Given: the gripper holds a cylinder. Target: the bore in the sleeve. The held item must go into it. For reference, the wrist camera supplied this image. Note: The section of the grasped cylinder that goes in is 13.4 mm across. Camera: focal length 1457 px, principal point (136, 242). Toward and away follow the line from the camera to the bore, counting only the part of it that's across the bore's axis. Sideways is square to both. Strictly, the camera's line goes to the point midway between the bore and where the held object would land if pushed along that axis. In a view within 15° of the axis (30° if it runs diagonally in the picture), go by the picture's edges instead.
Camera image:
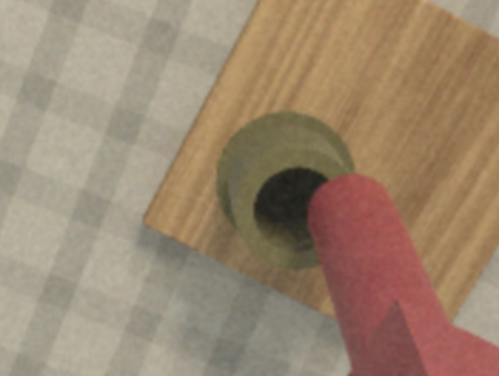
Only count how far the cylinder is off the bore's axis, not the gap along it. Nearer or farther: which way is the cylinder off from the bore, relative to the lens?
Farther
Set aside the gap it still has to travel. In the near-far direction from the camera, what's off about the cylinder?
It's too far from the camera.
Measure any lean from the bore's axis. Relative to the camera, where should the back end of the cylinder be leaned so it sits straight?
Toward the camera
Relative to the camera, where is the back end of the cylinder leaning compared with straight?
Away from the camera
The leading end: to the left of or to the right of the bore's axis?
right
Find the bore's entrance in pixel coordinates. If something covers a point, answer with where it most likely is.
(297, 209)
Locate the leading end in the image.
(350, 215)
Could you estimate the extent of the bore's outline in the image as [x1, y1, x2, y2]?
[253, 167, 340, 251]
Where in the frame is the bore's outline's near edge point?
(278, 171)
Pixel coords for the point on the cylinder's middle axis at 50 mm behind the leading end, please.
(406, 359)
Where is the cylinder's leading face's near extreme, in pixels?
(333, 178)
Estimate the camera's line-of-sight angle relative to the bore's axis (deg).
15°
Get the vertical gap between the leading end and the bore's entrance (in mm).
2.1 mm
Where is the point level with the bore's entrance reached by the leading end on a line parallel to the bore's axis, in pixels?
(349, 211)
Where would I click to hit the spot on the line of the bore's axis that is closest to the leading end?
(298, 213)
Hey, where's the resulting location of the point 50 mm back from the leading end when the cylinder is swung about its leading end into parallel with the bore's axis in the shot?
(406, 316)
